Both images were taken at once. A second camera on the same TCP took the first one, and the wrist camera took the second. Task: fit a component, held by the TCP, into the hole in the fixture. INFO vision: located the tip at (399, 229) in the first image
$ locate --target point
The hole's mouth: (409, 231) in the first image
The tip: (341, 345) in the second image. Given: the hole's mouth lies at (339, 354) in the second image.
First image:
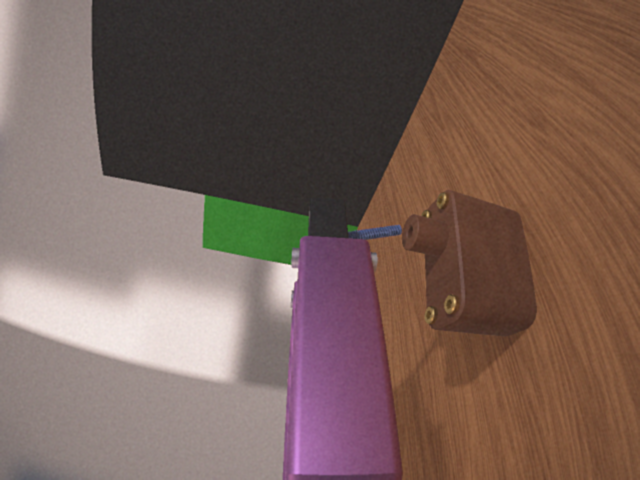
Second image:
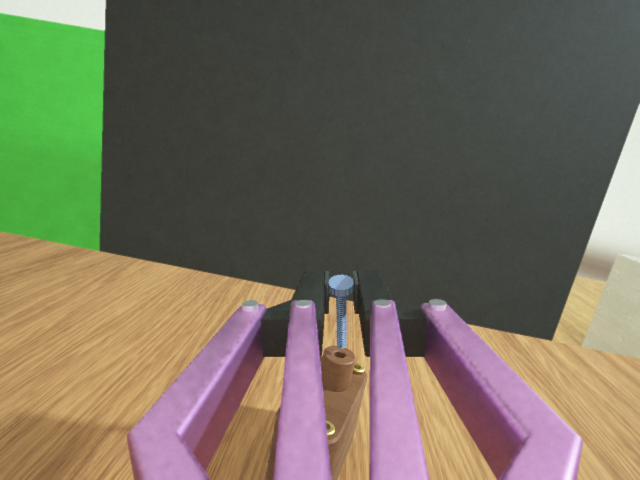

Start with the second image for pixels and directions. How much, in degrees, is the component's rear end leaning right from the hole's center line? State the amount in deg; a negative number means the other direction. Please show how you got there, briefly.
Tip at (341, 345)
30 mm back along its center line: (341, 286)
If it were straight, that would be at (355, 277)
The difference has a component of 12.1 px left
At about 2.65 px/mm, that's 12.1 / 2.65 = 4.6 mm
Its rear end leans asin(4.6 / 30) = 9° that way, so its tip points right
Final answer: -9
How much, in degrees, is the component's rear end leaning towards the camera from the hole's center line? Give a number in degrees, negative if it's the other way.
17
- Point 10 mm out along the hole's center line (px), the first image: (384, 226)
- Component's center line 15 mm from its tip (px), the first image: (361, 235)
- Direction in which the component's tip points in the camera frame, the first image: [0.96, -0.13, 0.24]
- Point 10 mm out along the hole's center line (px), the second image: (344, 332)
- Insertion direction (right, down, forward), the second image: [-0.17, 0.95, 0.25]
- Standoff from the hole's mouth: 4.0 mm
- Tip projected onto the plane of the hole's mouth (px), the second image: (339, 354)
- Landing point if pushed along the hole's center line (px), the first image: (409, 232)
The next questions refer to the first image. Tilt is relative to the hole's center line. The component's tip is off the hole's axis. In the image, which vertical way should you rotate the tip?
Down
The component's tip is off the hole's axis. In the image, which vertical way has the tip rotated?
Up
